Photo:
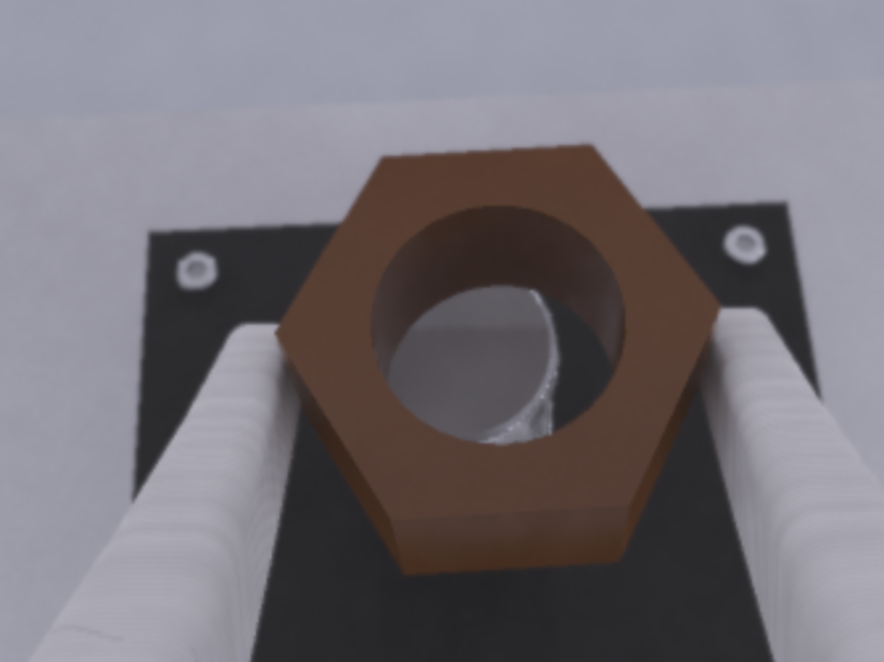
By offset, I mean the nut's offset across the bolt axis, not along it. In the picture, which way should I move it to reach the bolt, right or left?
left
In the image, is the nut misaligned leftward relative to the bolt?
No
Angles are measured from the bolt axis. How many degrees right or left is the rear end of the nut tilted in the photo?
2° left.
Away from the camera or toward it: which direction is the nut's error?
Toward the camera.
